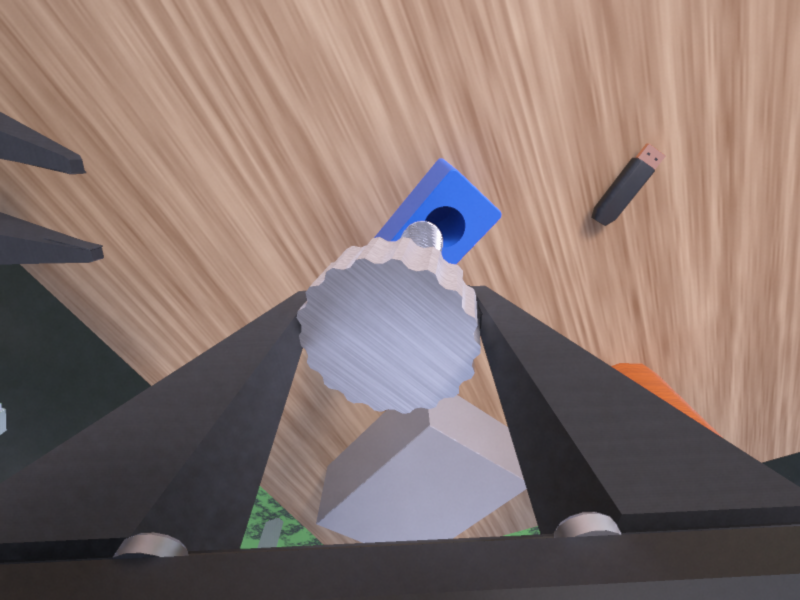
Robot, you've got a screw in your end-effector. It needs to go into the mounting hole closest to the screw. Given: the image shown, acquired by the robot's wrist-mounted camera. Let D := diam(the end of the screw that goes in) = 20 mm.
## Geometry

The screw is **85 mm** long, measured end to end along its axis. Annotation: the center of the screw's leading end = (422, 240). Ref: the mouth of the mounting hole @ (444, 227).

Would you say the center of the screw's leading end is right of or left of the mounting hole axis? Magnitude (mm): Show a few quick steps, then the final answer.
Leading end at (422, 240), mounting hole at (444, 227)
Gap along the axis ≈ 8.9 mm
Pushed straight in, it lands at (421, 235)
Its miss has a component of 24.5 px left
Scale that way ≈ 2.03 px/mm
Offset = 24.5 / 2.03 = 12.1 mm
So: left, 12.1 mm
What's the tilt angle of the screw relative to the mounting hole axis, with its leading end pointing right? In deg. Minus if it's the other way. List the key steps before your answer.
Leading end at (422, 240)
50 mm back along its center line: (406, 286)
If it were straight, that would be at (432, 285)
The difference has a component of 24.3 px left
At about 2.87 px/mm, that's 24.3 / 2.87 = 8.5 mm
Its back end leans asin(8.5 / 50) = 10° that way, so its leading end points right
So: 10
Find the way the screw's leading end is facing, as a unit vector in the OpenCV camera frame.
[0.14, -0.47, 0.87]
